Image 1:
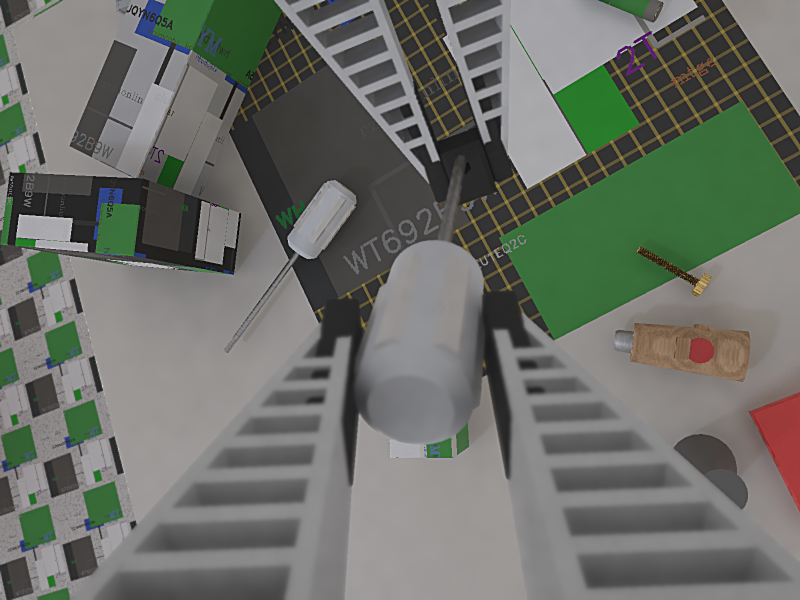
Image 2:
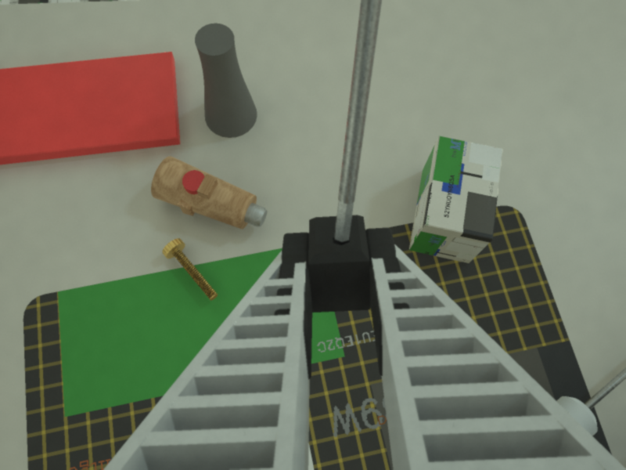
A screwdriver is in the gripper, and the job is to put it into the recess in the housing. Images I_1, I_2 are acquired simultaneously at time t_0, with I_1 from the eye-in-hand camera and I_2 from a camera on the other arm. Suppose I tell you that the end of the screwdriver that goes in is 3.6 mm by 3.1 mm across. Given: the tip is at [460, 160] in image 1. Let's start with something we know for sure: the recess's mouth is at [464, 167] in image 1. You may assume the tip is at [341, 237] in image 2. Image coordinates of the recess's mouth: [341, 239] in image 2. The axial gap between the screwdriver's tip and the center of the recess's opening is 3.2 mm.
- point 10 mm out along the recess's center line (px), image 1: [466, 178]
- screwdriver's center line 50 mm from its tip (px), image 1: [447, 227]
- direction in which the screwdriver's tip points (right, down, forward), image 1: [0.14, -0.51, 0.85]
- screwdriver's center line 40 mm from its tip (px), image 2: [364, 55]
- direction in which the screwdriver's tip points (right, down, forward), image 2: [-0.07, 0.82, 0.57]
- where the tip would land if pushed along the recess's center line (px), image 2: [342, 249]
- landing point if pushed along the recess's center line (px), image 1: [460, 156]
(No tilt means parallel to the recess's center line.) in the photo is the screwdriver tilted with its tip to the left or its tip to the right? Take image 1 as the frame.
right
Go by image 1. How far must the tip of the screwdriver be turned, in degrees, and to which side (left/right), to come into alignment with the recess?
8.4 degrees, left
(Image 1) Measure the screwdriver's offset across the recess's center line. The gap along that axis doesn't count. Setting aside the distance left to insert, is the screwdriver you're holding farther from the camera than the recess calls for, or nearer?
Nearer
